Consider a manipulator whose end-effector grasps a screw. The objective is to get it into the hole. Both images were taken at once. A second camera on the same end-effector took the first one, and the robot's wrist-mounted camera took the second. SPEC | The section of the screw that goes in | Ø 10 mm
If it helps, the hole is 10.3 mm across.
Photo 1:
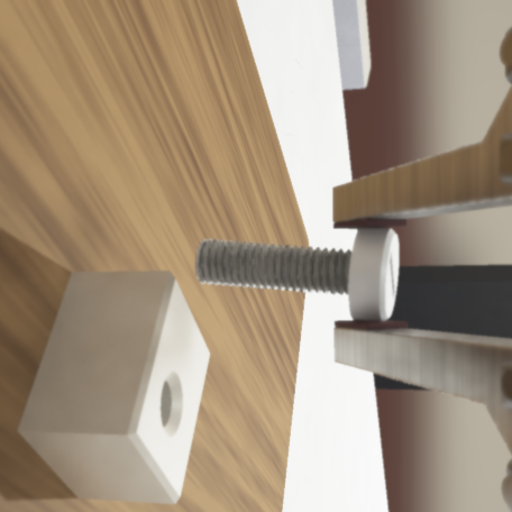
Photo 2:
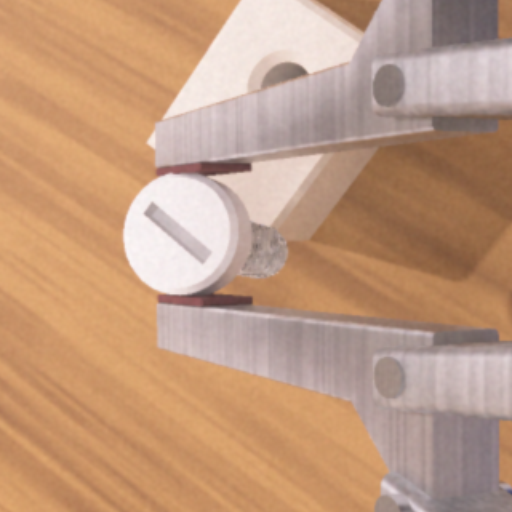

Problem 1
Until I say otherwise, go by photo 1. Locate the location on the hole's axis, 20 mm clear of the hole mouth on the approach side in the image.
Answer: (260,406)

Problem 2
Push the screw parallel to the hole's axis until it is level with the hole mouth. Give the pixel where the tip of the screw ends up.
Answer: (172,261)

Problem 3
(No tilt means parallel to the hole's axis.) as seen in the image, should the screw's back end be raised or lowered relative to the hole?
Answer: it should be raised.

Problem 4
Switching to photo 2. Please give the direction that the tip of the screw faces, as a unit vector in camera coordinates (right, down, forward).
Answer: [0.49, 0.06, 0.87]

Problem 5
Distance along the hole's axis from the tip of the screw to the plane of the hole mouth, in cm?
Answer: 0.7 cm

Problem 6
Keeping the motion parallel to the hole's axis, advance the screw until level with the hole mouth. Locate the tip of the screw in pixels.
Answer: (276,251)

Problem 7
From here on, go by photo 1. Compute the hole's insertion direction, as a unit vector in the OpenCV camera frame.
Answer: [-0.97, 0.01, 0.26]

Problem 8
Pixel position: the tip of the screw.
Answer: (202,260)

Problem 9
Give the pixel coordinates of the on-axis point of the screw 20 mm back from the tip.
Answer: (291,268)

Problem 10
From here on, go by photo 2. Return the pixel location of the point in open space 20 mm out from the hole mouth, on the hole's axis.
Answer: (243,75)

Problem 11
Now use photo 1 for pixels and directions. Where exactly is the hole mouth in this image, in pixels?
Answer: (172,404)

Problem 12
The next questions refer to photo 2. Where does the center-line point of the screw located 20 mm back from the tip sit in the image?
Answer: (225,243)

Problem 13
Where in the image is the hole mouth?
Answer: (282,87)

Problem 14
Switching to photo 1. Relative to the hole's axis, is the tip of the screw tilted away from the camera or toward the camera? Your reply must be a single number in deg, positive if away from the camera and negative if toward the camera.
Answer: 1.9

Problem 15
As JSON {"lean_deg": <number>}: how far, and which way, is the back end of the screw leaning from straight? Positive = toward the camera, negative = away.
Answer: {"lean_deg": 1.9}

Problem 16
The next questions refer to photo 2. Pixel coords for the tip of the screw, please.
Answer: (262,252)
